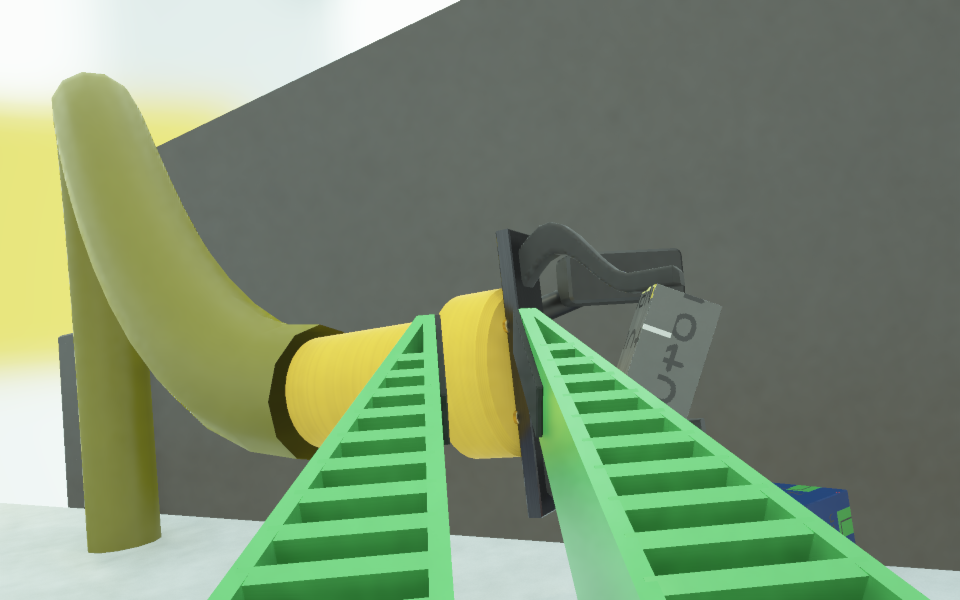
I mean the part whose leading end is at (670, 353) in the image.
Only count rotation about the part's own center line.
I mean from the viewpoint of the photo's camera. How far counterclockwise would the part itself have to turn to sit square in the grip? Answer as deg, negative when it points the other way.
25.8
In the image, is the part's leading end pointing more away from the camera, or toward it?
Toward
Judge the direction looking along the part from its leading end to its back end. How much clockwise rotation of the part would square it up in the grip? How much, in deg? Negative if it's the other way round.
-25.8
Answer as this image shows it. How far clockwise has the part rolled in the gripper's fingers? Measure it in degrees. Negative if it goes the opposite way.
25.8
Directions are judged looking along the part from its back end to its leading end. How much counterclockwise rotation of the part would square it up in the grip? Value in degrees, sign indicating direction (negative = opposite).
-25.8
